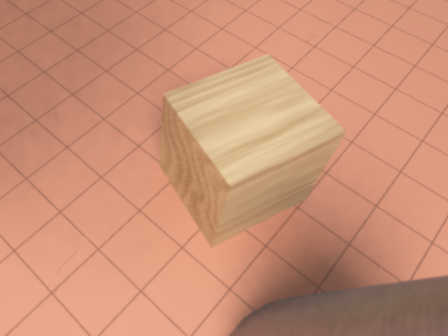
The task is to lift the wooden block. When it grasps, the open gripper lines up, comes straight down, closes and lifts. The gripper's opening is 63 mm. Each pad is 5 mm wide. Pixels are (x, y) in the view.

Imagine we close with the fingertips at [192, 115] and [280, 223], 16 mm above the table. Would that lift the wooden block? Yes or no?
Yes
